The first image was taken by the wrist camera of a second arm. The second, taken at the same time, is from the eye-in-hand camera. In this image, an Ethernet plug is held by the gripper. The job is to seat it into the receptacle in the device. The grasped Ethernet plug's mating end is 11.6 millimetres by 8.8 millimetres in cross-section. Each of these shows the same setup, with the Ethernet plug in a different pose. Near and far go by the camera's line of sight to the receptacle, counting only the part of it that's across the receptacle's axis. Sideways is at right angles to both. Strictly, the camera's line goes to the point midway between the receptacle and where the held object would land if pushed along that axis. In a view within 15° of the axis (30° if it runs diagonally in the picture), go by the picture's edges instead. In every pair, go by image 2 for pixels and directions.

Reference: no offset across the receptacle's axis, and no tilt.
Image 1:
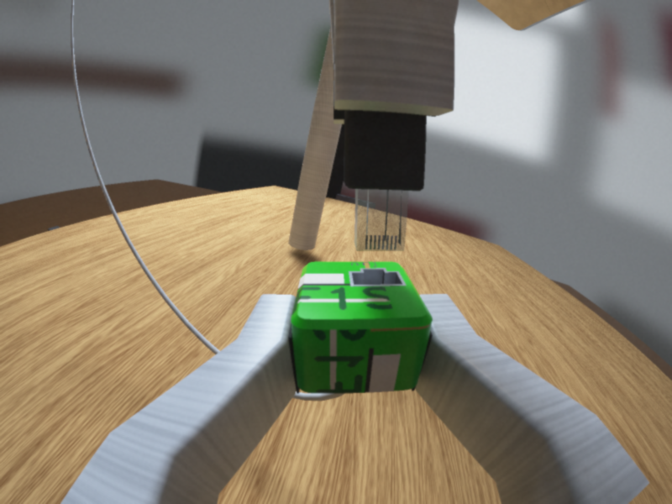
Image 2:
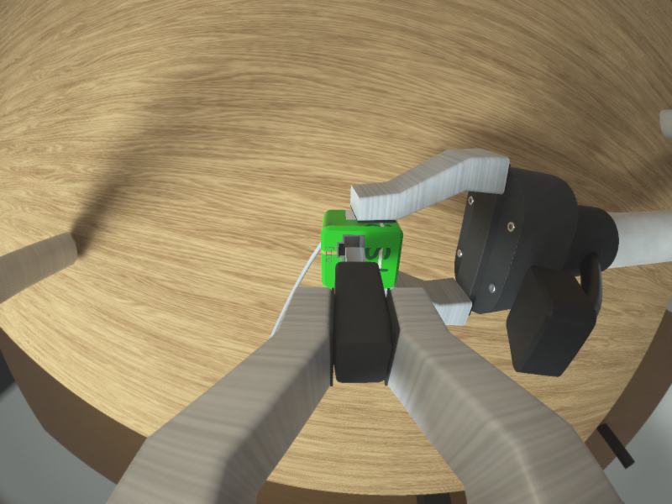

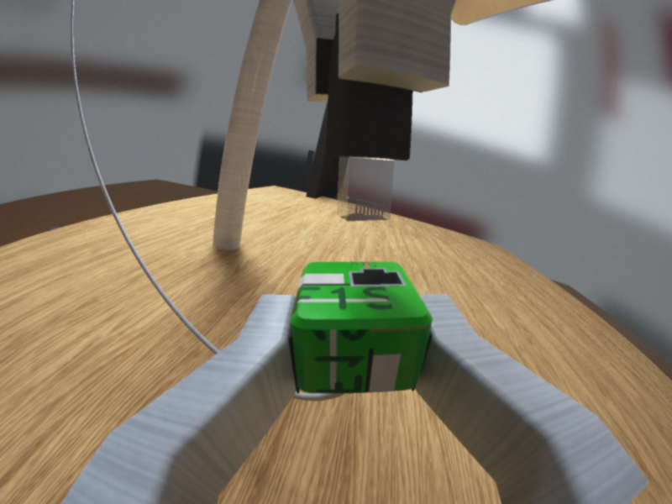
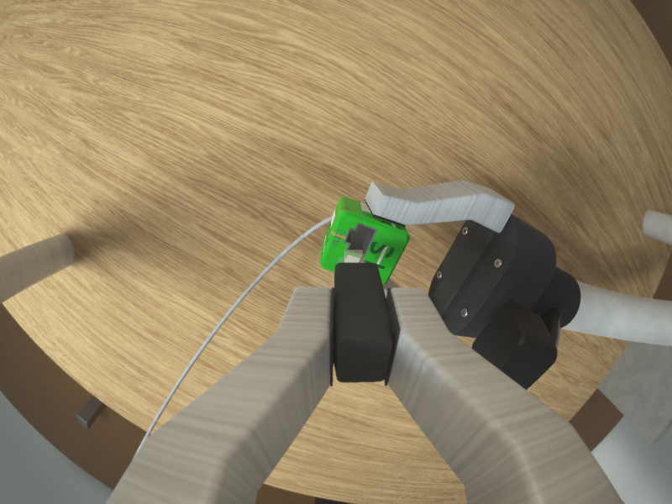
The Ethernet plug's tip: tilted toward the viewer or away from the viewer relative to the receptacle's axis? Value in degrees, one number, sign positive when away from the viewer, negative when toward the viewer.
+2
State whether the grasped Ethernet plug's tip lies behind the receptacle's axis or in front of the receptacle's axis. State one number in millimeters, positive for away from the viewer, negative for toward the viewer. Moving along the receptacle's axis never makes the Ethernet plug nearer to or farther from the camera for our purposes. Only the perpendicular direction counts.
+1.8
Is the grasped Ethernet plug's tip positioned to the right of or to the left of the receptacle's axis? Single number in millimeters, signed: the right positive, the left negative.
-4.5
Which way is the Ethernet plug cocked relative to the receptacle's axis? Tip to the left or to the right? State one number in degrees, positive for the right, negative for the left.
-1
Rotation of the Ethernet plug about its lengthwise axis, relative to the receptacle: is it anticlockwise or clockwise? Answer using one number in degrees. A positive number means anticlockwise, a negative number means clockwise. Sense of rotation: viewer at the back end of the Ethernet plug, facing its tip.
+19
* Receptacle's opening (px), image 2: (361, 240)
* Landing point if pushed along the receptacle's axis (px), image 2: (351, 245)
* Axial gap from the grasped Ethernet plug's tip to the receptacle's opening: 15.3 mm

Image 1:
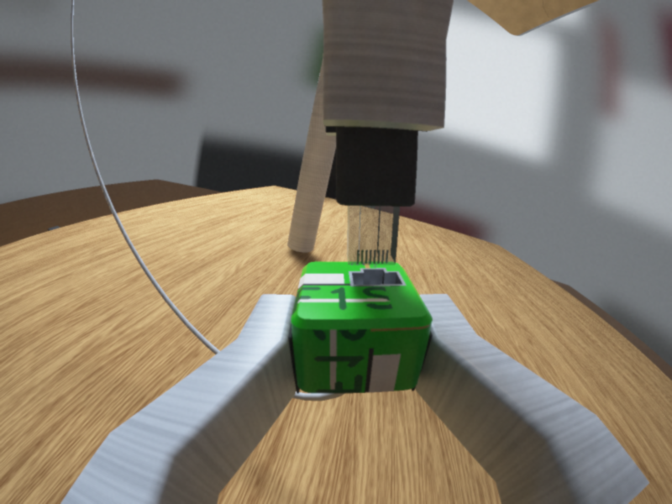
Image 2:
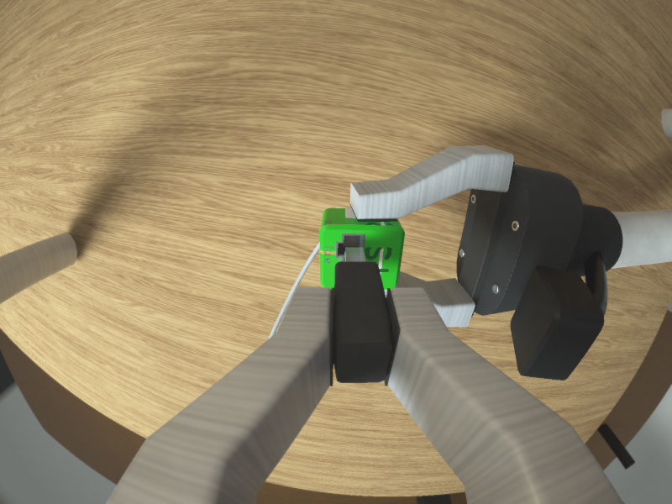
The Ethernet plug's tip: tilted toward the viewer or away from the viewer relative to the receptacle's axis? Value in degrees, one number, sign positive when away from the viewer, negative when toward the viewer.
0
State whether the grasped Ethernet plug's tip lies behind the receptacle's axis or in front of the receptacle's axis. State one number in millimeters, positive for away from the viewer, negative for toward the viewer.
+1.9
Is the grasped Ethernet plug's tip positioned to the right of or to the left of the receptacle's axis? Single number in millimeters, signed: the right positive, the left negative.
-0.1
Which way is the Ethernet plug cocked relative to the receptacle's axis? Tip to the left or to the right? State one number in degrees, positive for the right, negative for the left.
0
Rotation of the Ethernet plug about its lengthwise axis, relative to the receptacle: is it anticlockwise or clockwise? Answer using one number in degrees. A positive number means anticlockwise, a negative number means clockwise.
0
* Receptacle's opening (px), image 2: (353, 250)
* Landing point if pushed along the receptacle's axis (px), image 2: (352, 254)
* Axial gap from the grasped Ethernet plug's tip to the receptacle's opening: 5.1 mm

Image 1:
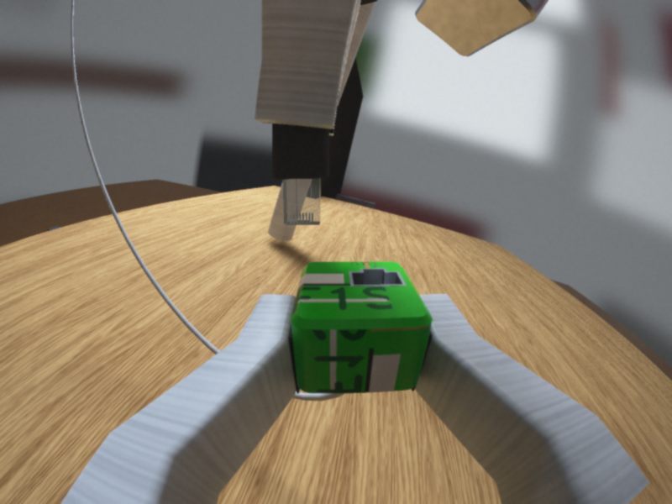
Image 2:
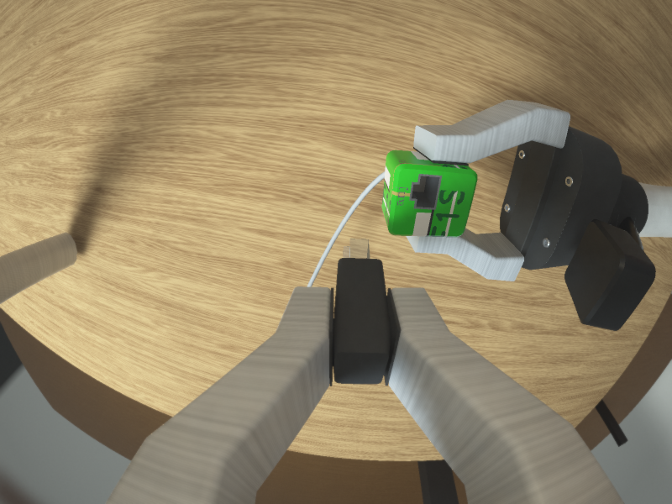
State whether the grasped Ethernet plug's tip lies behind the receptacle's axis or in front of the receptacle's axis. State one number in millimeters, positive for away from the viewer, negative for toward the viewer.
+9.9
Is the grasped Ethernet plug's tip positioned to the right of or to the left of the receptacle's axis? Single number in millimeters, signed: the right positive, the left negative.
-31.3
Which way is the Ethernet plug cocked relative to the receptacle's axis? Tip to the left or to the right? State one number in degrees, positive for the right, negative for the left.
+2
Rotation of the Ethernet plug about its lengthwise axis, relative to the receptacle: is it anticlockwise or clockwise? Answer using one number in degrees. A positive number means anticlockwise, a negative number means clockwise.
0
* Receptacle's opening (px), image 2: (427, 192)
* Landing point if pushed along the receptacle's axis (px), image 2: (357, 239)
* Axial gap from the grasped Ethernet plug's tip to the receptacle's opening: 8.5 mm

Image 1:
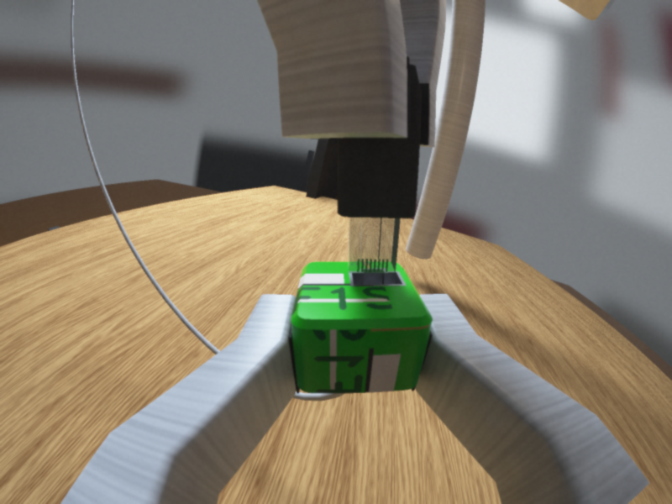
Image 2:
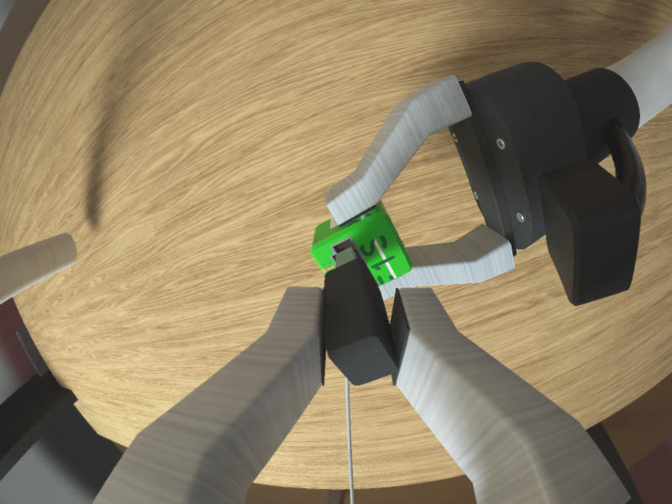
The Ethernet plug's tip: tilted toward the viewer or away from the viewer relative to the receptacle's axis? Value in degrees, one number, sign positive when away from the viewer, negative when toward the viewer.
+1
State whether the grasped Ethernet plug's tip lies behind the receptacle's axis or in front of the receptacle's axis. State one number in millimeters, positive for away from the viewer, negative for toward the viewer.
+1.6
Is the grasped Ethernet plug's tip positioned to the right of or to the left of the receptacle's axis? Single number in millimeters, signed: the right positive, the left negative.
+0.3
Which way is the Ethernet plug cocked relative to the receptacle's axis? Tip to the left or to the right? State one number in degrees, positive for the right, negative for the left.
-2
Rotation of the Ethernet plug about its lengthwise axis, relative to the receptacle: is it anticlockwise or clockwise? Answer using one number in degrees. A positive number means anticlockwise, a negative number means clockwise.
-2
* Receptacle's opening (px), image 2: (349, 255)
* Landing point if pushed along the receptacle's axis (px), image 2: (350, 258)
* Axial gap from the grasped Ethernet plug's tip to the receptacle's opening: 2.7 mm

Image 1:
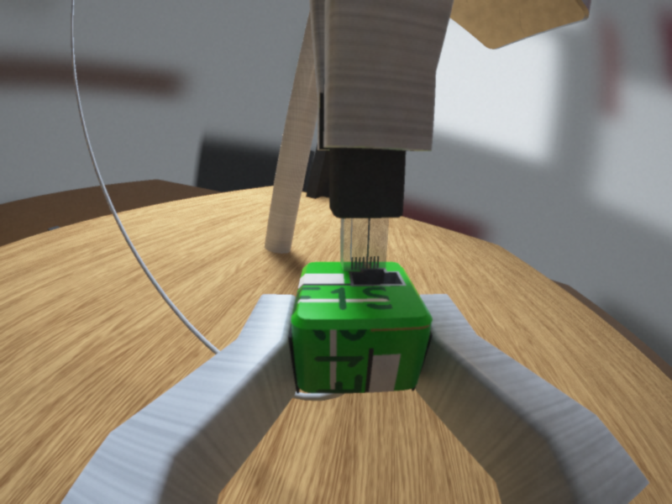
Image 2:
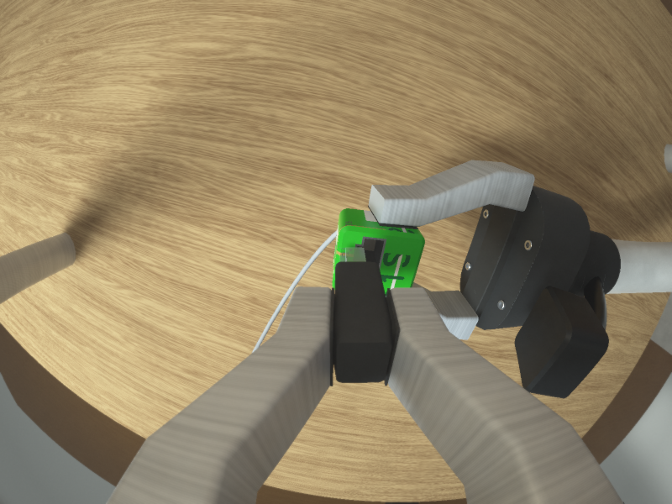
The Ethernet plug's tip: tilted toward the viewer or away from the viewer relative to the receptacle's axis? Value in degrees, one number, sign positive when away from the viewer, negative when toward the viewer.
0
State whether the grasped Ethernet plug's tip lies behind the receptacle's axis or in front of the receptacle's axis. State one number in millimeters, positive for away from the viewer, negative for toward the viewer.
+1.2
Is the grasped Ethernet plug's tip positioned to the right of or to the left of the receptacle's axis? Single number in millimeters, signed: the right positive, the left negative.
-6.8
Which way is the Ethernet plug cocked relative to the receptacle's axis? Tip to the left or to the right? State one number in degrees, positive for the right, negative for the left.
0
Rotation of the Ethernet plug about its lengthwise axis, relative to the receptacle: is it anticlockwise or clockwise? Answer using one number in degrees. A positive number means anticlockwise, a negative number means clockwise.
+6
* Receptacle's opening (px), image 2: (371, 254)
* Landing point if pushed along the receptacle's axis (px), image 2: (354, 259)
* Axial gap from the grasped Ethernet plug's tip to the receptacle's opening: 0.9 mm
